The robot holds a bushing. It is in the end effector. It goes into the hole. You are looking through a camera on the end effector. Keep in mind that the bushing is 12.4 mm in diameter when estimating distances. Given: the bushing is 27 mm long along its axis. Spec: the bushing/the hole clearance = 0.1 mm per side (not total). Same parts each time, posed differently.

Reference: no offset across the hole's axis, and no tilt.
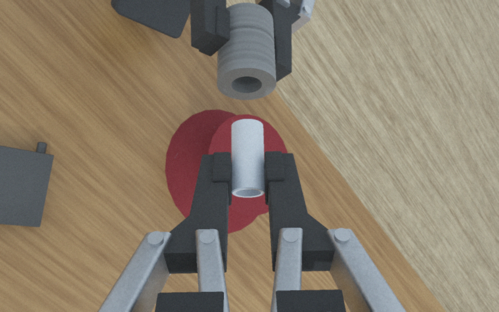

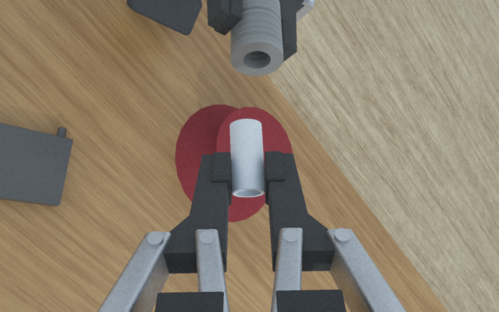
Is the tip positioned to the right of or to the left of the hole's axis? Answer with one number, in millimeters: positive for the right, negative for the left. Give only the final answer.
-5.4

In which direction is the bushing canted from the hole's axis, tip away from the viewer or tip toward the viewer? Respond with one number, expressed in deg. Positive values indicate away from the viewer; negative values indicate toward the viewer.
-5

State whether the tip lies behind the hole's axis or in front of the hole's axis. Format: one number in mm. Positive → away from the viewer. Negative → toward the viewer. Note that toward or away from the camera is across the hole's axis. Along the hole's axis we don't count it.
-10.8
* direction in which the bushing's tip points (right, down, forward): [-0.05, -0.94, 0.32]

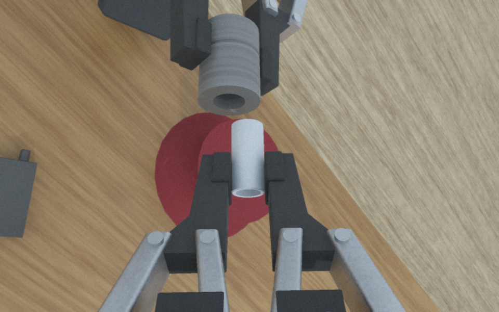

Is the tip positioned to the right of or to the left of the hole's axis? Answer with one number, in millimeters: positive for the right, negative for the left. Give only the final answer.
7.1

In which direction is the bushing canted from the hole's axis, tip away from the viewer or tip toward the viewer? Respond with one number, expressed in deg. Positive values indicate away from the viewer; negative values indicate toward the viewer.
1

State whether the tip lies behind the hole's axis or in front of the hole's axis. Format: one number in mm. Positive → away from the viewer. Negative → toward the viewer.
4.4
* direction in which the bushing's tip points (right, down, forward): [-0.02, -0.93, 0.37]

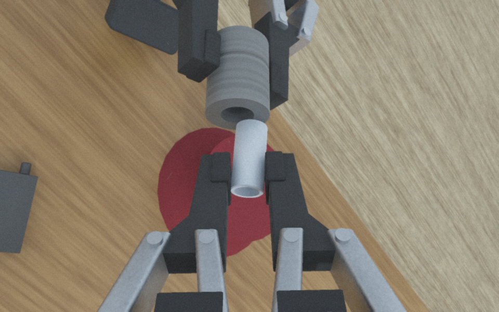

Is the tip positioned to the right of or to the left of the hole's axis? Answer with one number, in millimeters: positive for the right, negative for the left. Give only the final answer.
5.6

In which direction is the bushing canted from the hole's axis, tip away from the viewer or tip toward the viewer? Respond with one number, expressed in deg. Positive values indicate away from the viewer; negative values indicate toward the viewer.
4

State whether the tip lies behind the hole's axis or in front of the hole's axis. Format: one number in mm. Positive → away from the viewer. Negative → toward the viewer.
8.7
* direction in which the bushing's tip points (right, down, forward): [0.07, -0.89, 0.45]

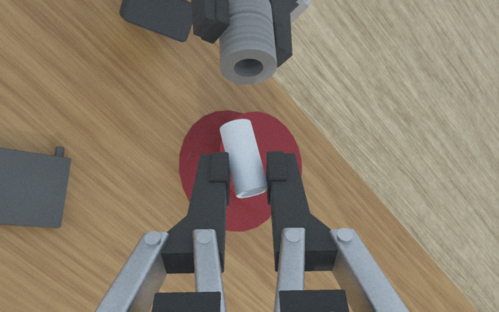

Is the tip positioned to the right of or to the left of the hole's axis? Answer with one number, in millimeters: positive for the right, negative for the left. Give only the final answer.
-6.6

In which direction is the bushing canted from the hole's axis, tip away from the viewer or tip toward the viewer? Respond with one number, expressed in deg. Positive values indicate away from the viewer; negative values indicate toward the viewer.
-8

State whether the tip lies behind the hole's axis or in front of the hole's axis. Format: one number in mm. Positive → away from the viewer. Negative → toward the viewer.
-2.7
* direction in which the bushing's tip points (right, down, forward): [-0.25, -0.93, 0.27]

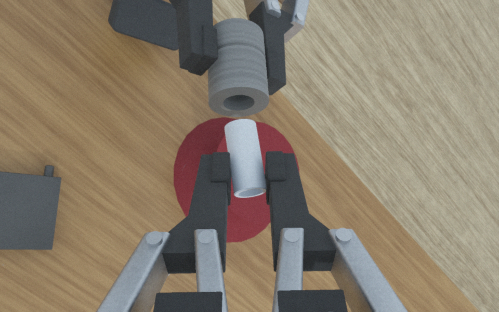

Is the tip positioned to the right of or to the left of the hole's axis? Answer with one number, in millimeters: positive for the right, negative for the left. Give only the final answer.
0.0

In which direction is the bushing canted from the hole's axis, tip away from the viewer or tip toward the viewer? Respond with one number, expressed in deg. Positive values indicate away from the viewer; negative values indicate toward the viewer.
-1

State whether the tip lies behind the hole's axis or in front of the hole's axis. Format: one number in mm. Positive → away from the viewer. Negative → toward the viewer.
0.0
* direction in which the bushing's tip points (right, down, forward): [-0.15, -0.93, 0.34]

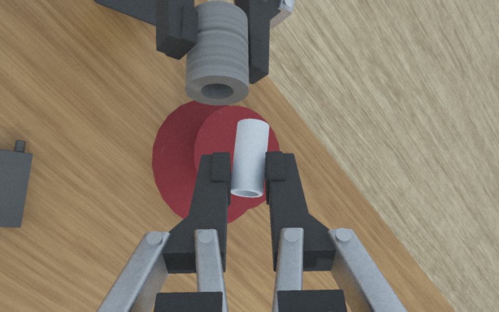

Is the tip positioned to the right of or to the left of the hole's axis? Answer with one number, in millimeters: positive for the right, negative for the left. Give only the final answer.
13.8

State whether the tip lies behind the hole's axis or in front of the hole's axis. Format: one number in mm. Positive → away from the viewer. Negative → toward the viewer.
6.1
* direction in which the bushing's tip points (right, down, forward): [0.10, -0.95, 0.31]

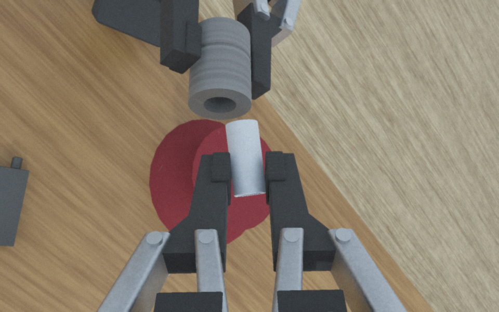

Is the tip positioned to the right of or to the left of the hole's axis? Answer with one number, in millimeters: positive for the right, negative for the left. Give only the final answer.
8.2

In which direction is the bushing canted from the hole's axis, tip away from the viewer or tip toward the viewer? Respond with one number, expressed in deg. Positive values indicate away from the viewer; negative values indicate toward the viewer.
-13

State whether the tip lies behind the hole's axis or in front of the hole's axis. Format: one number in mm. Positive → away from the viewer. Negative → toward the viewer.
2.0
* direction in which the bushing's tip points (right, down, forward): [-0.13, -0.98, 0.15]
